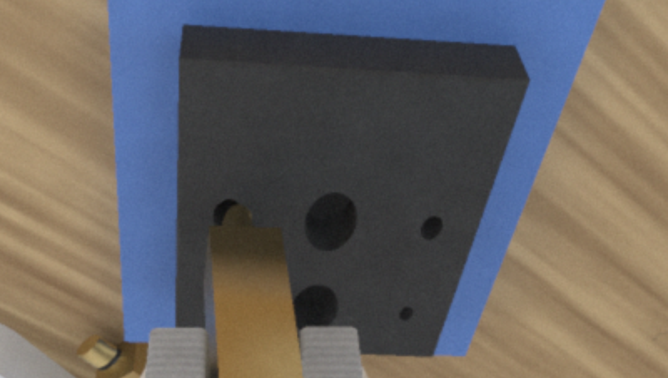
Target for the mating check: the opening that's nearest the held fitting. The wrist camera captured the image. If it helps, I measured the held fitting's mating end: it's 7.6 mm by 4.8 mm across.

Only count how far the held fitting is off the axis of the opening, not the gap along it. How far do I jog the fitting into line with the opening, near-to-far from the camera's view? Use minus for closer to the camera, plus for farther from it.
+2.1 mm
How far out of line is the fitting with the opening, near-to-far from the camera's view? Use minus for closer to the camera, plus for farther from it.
-2.1 mm
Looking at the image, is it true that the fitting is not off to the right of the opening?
No
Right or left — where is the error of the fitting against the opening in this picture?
Right
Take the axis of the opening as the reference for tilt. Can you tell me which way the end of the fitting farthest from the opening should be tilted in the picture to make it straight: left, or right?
Left
